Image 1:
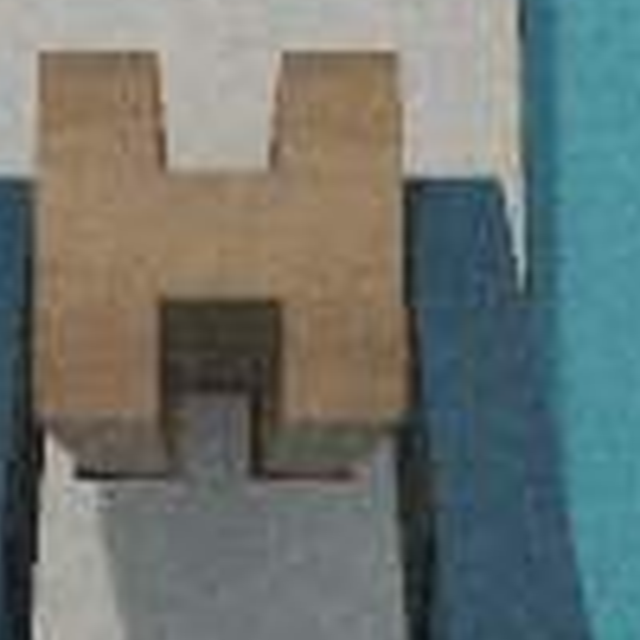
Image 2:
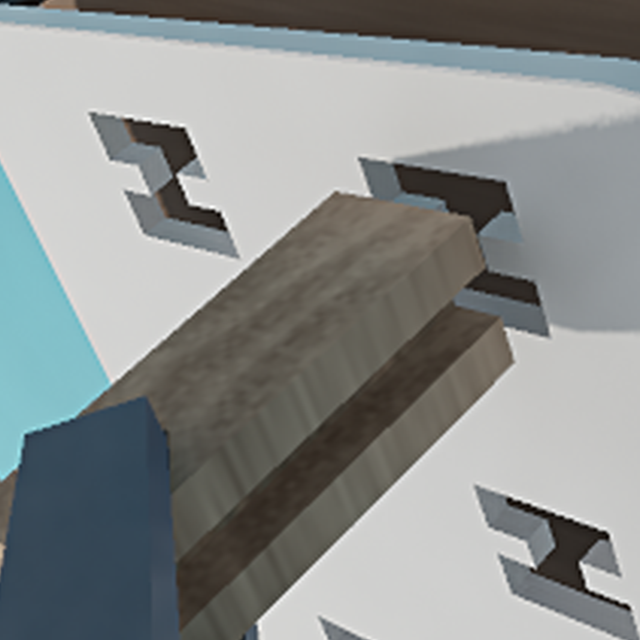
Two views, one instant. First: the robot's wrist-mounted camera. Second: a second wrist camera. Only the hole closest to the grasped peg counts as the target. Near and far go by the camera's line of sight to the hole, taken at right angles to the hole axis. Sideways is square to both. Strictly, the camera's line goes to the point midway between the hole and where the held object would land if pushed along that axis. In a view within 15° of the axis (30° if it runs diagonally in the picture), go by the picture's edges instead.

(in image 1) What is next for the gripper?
It's lined up and straight, so guide it straight in.
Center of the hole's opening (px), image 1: (215, 338)
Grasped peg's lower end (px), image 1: (217, 336)
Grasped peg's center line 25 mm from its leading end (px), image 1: (217, 304)
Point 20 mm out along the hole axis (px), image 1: (214, 315)
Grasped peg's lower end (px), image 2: (424, 275)
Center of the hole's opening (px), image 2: (453, 246)
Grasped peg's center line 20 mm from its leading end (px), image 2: (321, 371)
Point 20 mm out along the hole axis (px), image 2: (353, 340)
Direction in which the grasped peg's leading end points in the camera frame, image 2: [0.69, -0.61, 0.39]
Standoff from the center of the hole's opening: 6.4 mm
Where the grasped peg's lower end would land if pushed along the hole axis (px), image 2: (455, 246)
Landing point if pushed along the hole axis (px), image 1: (217, 343)
